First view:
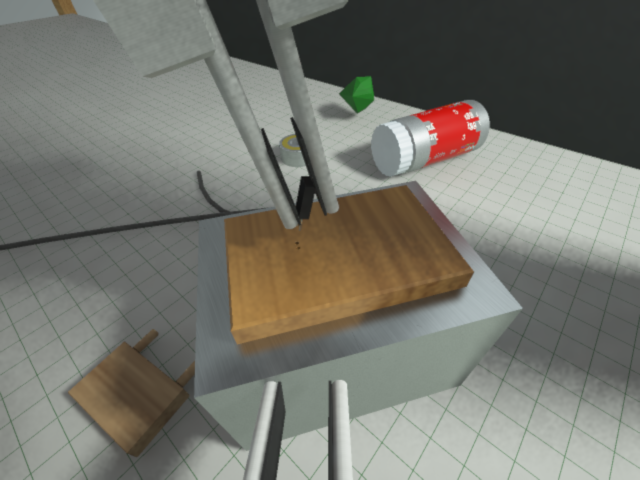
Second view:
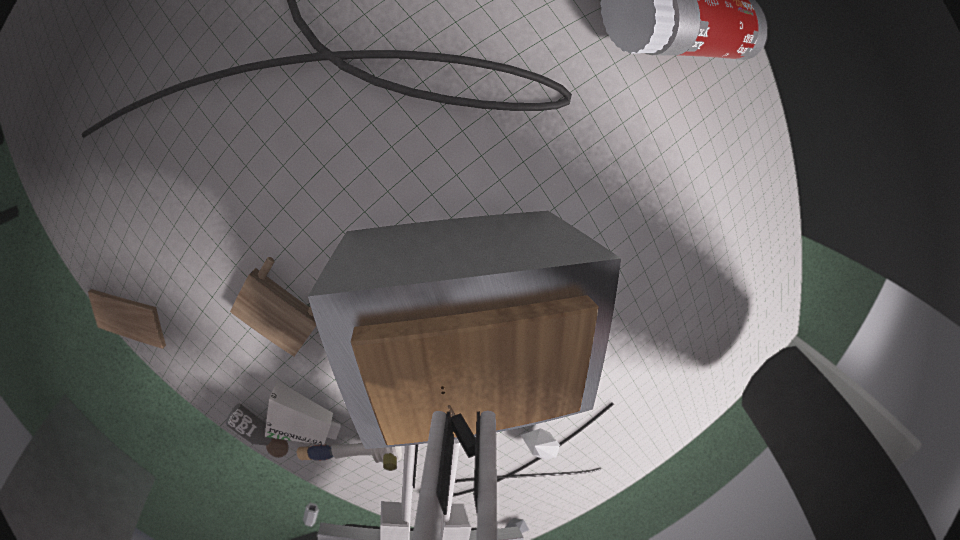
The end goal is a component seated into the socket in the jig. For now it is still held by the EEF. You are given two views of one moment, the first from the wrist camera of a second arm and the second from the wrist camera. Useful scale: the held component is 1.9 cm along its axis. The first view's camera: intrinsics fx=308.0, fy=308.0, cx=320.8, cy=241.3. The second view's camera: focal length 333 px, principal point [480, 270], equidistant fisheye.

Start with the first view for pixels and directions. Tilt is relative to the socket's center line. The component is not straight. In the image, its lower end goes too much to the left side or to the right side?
left

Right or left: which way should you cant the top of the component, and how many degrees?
Left, 14 degrees

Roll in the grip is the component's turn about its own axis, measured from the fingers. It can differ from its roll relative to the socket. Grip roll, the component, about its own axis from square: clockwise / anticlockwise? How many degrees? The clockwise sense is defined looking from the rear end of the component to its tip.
Hard to tell from this view: probably between 7° clockwise and 25° anticlockwise. A closer look or another angle would help.

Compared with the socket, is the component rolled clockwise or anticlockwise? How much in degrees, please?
Unclear from this view: somewhere between 20° clockwise and 13° anticlockwise. A closer look or another angle would help.
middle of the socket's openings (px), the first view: [297, 245]
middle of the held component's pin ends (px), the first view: [299, 227]
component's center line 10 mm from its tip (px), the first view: [303, 204]
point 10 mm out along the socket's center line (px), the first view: [295, 225]
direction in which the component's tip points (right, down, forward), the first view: [-0.20, 0.73, 0.65]
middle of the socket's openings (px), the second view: [442, 390]
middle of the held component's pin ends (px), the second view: [449, 408]
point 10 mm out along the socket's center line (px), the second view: [446, 411]
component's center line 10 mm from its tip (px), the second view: [461, 429]
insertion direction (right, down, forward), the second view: [-0.19, -0.39, 0.90]
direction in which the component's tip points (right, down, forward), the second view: [-0.42, -0.34, 0.84]
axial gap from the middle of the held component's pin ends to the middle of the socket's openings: 0.0087 m
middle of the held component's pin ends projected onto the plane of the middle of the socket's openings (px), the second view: [446, 390]
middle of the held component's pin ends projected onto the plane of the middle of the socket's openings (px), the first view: [301, 244]

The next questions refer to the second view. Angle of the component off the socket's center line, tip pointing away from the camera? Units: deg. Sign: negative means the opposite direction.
1
